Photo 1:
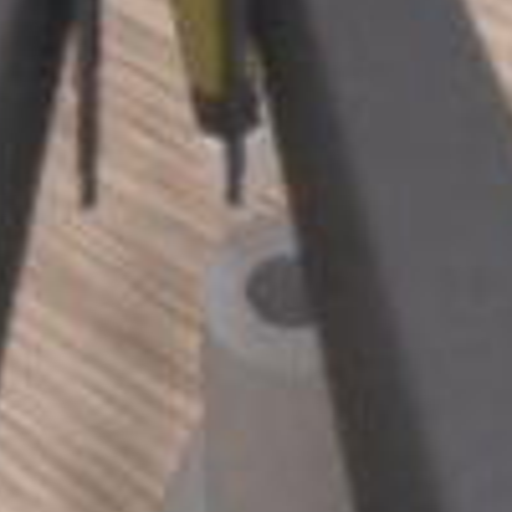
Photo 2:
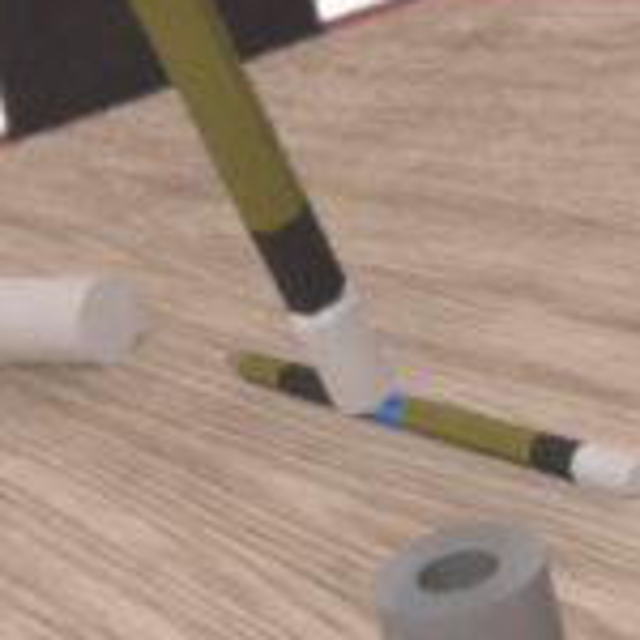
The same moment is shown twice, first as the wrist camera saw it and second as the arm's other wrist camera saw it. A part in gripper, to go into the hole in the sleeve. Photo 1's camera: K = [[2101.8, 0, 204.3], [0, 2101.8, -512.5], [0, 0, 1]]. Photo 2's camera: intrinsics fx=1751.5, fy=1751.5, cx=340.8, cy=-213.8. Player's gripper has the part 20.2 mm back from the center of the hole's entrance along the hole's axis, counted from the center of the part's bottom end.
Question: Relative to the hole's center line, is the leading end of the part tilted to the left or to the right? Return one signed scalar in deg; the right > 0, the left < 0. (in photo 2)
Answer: 11
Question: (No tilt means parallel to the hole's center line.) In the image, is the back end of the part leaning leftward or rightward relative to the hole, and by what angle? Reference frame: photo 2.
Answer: Leftward, 11°
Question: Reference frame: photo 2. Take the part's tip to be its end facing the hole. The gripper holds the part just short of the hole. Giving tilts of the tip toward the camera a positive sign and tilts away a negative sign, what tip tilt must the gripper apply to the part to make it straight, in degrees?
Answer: +15°
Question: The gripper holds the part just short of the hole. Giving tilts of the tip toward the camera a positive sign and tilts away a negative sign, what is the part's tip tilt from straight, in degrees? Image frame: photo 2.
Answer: -15°
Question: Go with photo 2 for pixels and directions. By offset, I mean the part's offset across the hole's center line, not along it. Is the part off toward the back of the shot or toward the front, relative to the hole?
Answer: Toward the back
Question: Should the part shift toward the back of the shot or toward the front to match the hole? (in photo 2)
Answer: Toward the front
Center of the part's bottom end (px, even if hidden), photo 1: (239, 167)
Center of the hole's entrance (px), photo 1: (289, 287)
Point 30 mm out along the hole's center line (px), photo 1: (292, 93)
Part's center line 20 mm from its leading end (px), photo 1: (223, 84)
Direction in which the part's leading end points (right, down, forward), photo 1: [0.09, 0.64, 0.77]
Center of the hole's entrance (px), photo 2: (457, 567)
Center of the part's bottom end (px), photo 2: (368, 396)
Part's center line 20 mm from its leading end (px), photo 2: (296, 251)
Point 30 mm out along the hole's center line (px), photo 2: (394, 303)
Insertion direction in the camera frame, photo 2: [0.23, 0.97, 0.03]
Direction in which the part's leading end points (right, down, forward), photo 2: [0.39, 0.87, 0.29]
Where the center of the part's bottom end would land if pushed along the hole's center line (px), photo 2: (410, 573)
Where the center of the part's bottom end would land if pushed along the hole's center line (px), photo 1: (240, 295)
